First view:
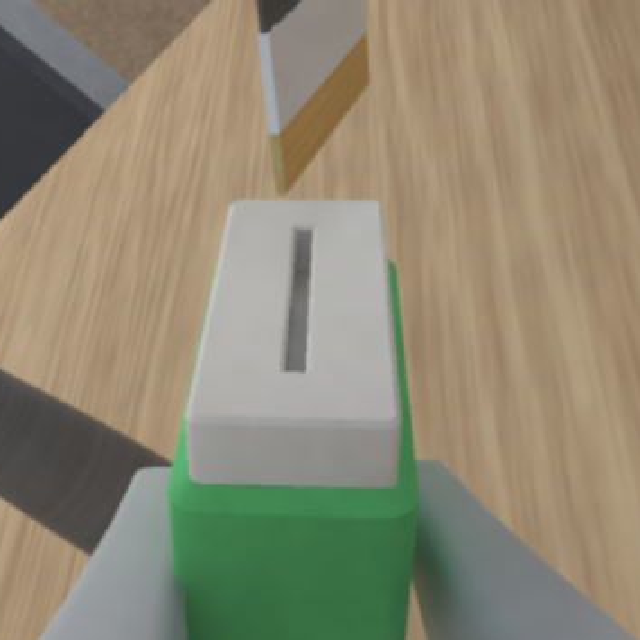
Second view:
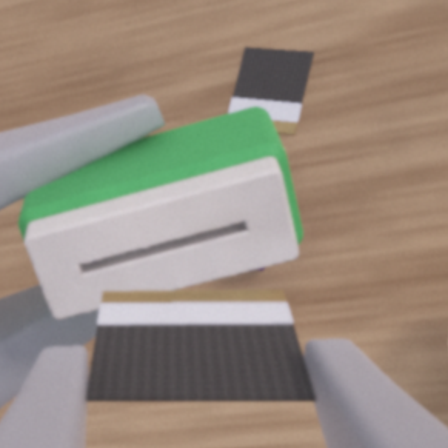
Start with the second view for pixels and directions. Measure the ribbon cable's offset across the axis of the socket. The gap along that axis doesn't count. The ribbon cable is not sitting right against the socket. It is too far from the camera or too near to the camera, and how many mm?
Too far from the camera, by 1 mm.
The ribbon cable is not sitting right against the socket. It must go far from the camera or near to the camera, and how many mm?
Near to the camera, by 1 mm.
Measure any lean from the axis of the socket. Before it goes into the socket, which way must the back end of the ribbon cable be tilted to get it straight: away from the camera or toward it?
The back end must be tilted 5.8° away from the camera.
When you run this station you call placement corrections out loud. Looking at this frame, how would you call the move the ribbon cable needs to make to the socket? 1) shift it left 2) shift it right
1
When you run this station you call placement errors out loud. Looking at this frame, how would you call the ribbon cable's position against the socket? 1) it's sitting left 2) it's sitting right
2
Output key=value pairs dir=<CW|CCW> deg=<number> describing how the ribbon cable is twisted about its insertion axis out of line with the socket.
dir=CW deg=14.9
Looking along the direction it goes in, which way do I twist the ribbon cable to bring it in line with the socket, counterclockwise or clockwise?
Twist it 14.9° counterclockwise.
